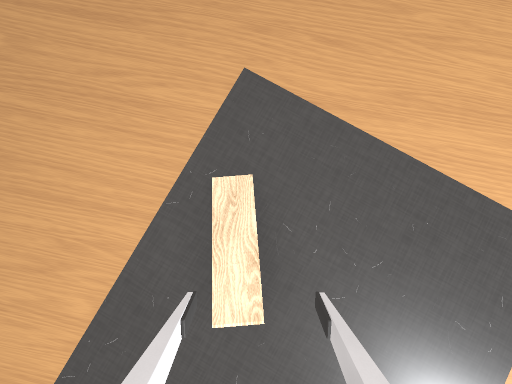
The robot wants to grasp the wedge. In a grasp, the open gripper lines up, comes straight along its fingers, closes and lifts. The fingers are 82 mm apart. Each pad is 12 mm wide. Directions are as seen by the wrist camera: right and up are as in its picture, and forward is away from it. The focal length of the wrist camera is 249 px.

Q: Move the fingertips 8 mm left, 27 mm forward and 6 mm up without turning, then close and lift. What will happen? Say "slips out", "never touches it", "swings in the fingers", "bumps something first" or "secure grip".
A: secure grip

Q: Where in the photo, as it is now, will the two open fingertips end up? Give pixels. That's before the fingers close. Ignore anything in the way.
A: [195, 277] and [297, 277]
